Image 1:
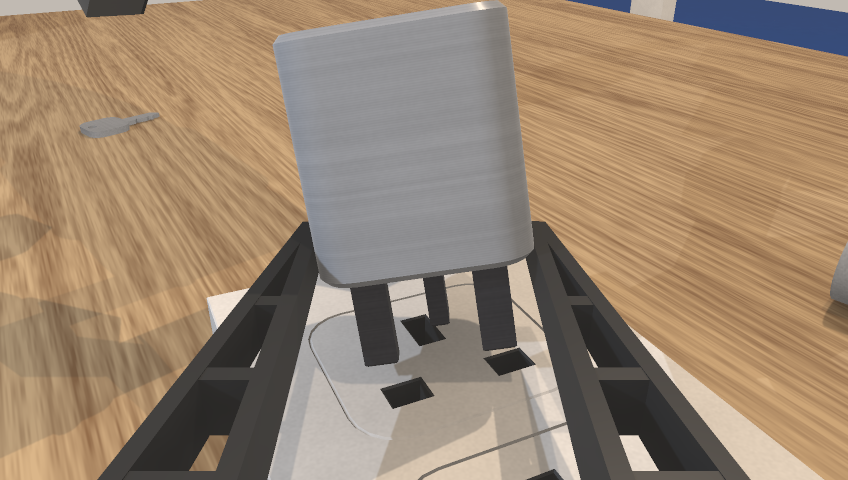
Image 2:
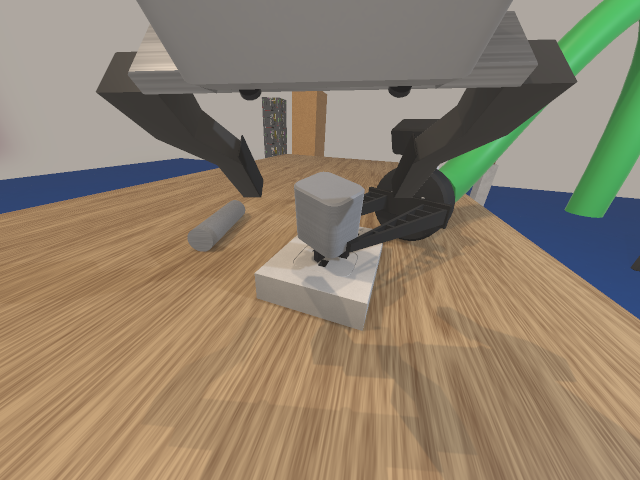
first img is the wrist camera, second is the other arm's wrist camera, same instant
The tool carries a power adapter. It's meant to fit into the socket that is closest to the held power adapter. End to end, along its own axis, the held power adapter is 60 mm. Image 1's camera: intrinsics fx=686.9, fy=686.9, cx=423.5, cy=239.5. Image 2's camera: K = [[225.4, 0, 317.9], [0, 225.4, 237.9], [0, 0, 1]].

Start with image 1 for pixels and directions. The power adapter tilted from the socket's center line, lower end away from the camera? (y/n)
no

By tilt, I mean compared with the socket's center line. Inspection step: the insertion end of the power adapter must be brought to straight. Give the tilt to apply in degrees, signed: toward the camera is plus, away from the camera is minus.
-12°

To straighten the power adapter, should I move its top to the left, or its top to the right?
Top to the right

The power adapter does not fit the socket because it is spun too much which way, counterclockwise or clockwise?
clockwise
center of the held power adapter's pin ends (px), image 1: (440, 333)
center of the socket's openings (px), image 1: (438, 349)
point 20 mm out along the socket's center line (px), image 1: (439, 263)
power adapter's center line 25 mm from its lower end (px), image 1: (421, 212)
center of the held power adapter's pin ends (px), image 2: (326, 254)
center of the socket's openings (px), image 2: (326, 258)
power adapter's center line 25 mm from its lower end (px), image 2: (327, 230)
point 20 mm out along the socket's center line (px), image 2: (328, 236)
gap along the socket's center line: 3.7 mm
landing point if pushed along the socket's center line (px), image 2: (325, 258)
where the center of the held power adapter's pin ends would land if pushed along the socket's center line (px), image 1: (440, 348)

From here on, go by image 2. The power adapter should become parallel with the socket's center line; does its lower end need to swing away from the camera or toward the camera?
toward
